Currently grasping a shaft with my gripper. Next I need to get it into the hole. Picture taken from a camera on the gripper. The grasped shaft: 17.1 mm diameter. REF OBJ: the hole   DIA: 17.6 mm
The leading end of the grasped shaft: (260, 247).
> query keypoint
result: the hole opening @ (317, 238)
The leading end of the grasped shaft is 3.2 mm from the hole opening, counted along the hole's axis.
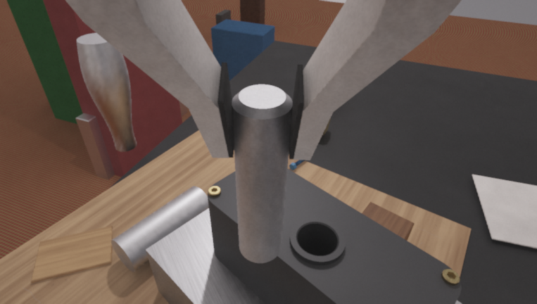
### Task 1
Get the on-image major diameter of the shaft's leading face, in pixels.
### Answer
32 px
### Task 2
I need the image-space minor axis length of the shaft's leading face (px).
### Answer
27 px
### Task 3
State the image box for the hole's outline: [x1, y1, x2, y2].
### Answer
[297, 222, 337, 254]
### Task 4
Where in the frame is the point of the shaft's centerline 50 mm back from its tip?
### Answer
(261, 153)
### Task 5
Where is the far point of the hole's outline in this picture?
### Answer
(317, 222)
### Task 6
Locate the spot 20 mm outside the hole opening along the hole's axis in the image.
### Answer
(323, 205)
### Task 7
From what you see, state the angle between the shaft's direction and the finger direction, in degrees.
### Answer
24.3°
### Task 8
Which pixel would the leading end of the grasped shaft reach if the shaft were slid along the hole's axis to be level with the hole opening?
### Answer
(260, 252)
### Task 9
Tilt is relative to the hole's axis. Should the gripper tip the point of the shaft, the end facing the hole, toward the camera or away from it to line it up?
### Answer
Toward the camera
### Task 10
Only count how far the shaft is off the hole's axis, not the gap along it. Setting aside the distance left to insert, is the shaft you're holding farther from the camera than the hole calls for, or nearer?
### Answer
Nearer
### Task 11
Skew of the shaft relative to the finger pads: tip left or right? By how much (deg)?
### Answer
0.0°
